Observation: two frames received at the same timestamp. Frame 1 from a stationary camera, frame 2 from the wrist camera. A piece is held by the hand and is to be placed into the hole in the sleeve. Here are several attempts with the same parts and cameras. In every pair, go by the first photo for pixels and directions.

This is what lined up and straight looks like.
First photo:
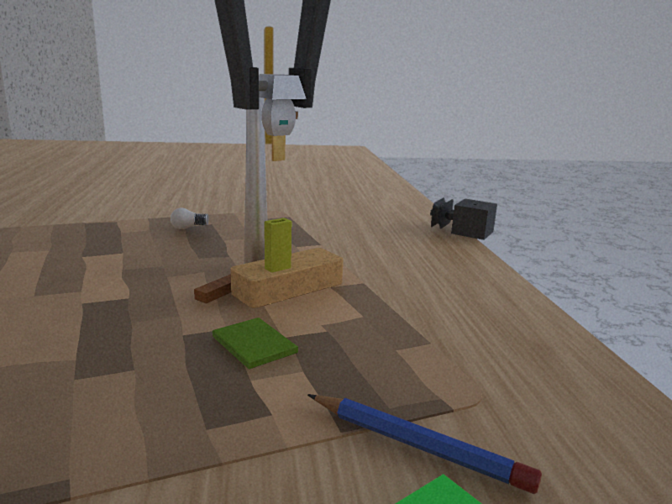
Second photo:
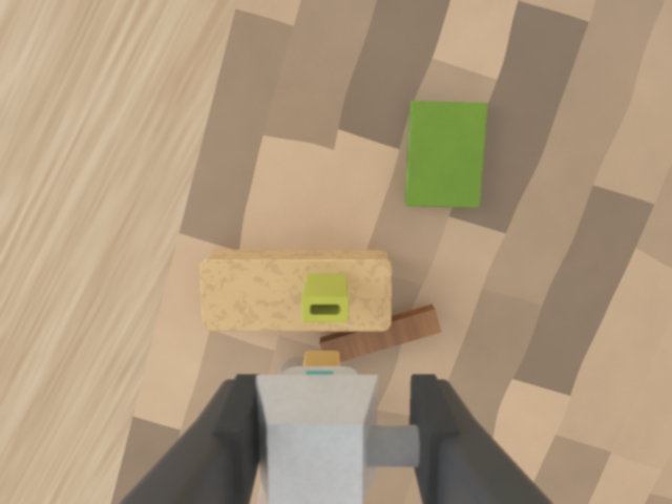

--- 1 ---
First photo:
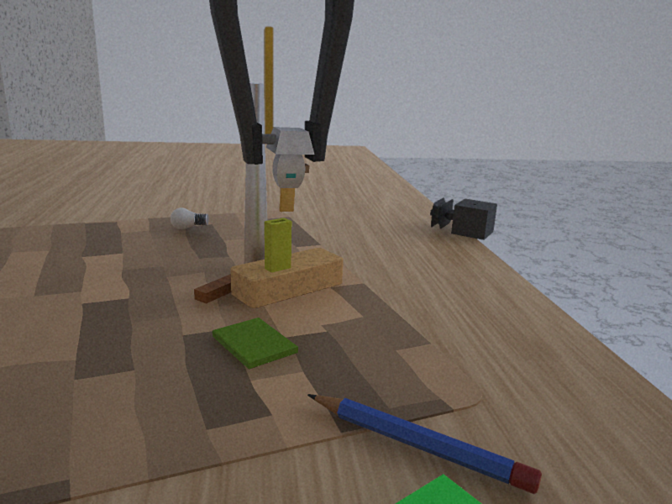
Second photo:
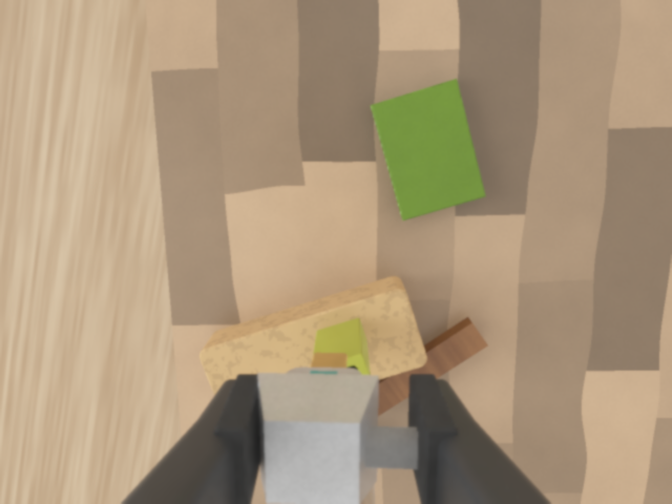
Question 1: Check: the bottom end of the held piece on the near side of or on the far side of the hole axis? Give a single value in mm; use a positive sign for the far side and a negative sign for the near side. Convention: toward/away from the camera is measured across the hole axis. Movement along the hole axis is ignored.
-9
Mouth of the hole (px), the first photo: x=278, y=220
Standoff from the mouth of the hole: 10 mm

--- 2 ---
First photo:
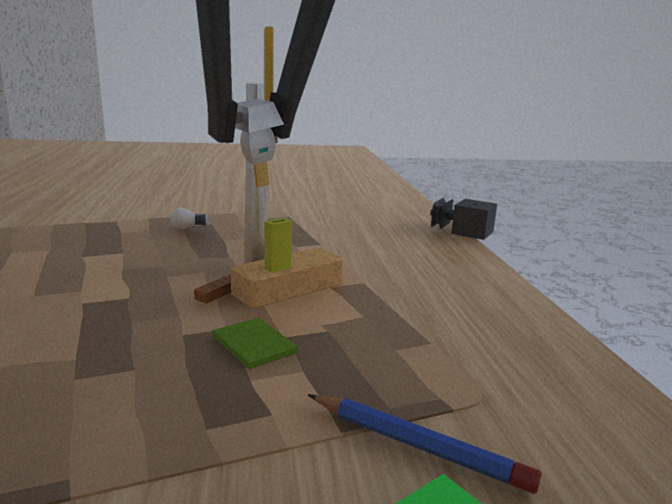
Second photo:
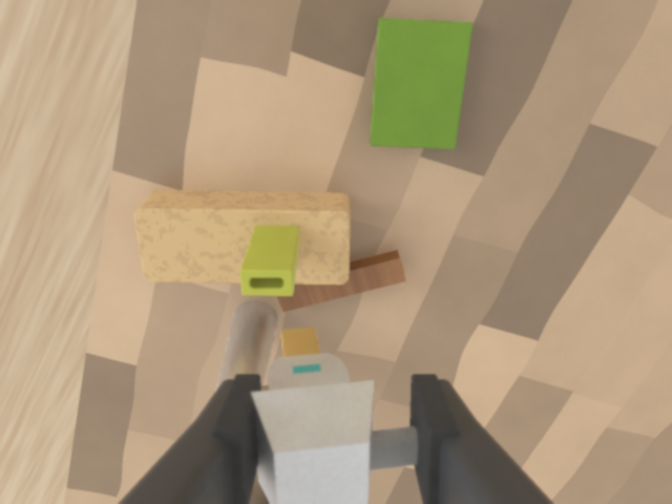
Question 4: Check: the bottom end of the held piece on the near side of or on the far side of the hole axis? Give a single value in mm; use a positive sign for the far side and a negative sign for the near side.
-6
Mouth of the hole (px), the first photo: x=278, y=220
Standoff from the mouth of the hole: 26 mm

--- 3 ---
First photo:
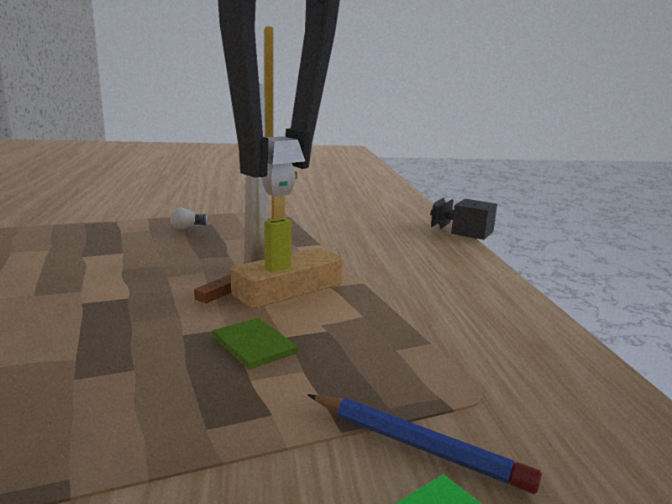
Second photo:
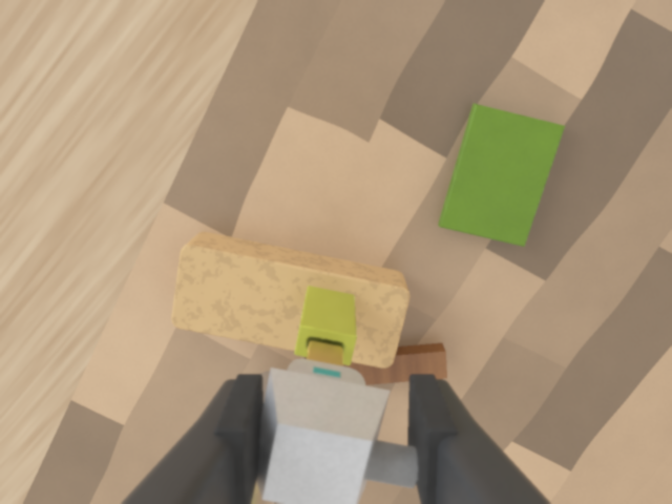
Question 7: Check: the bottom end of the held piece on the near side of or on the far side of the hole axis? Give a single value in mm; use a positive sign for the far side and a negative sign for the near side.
0
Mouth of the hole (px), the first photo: x=278, y=220
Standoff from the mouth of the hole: 2 mm
